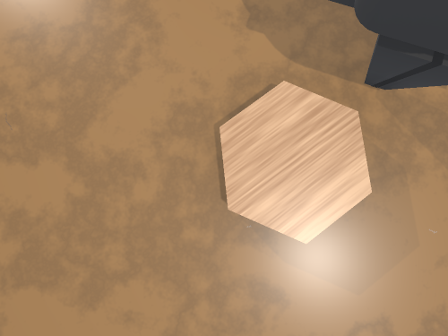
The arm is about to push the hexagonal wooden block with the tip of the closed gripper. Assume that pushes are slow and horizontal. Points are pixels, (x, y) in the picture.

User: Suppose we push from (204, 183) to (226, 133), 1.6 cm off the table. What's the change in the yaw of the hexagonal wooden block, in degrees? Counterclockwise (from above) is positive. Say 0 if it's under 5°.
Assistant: -17
